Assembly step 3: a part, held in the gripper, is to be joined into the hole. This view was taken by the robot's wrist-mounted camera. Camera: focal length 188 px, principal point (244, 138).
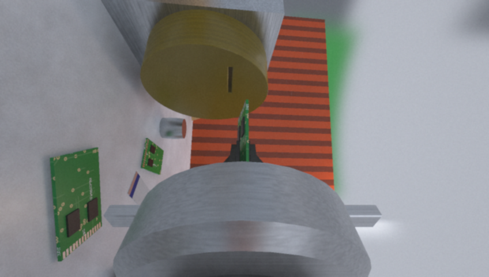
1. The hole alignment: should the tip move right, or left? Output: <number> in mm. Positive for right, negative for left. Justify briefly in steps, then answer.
Tip at (242, 110), hole at (230, 81)
Gap along the axis ≈ 27.9 mm
Pushed straight in, it lands at (242, 77)
Its miss has a component of 12.6 px right
Scale that way ≈ 1.31 px/mm
Offset = 12.6 / 1.31 = 9.6 mm
So: -9.6
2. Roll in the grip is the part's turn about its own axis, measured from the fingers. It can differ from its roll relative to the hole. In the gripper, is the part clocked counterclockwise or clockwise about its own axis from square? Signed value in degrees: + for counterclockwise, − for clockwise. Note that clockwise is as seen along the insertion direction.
-12
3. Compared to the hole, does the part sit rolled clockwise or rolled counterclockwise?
Clockwise
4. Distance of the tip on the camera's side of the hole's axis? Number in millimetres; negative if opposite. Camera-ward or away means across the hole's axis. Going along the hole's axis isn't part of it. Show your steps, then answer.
Tip at (242, 110), hole at (230, 81)
Gap along the axis ≈ 27.9 mm
Pushed straight in, it lands at (242, 77)
Its miss has a component of 4.3 px towards the camera
Scale that way ≈ 0.84 px/mm
Offset = 4.3 / 0.84 = 5.1 mm
So: 5.1
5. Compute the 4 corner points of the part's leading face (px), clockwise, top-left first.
(245, 99), (248, 99), (240, 119), (237, 119)
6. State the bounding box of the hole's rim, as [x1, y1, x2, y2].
[227, 67, 232, 93]
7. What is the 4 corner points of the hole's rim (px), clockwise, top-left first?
(228, 67), (232, 67), (231, 93), (227, 92)
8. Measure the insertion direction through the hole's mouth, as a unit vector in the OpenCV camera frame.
[0.00, -0.94, 0.35]
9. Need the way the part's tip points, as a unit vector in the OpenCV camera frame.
[0.00, -0.94, 0.35]
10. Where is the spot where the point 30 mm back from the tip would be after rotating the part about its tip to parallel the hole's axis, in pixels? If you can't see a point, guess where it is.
(242, 151)
